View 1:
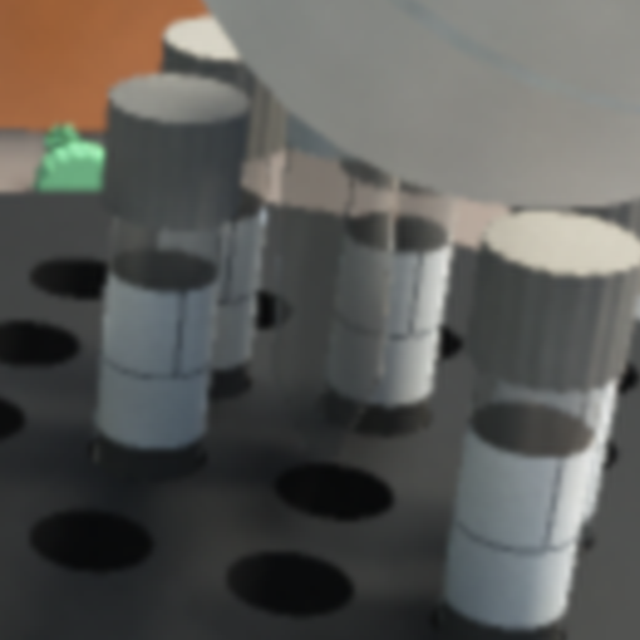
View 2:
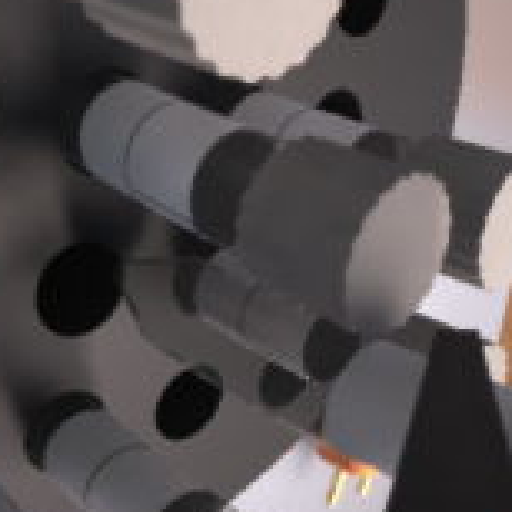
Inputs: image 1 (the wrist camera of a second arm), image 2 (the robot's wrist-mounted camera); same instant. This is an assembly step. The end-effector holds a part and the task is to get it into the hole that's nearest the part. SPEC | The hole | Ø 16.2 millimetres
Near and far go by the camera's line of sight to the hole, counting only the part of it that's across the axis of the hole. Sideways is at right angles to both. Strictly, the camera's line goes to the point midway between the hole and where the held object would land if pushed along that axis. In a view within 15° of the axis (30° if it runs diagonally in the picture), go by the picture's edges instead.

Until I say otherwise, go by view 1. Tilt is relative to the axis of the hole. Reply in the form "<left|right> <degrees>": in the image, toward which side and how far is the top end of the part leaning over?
left 3.0
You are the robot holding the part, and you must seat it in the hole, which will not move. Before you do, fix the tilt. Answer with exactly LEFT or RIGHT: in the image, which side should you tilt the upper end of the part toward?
RIGHT
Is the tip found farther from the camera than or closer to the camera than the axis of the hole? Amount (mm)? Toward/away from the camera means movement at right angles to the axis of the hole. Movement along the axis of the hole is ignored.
7 mm farther
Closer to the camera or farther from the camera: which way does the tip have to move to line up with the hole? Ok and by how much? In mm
7 mm closer
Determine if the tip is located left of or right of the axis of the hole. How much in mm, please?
2 mm left
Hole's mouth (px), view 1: (334, 491)
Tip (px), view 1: (322, 456)
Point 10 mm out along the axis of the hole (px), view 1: (343, 425)
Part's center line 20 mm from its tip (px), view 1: (331, 323)
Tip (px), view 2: (123, 271)
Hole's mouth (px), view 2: (81, 290)
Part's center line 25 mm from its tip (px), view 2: (238, 335)
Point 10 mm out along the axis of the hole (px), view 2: (121, 319)
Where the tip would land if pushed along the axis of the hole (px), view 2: (118, 267)
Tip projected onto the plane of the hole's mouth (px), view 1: (320, 466)
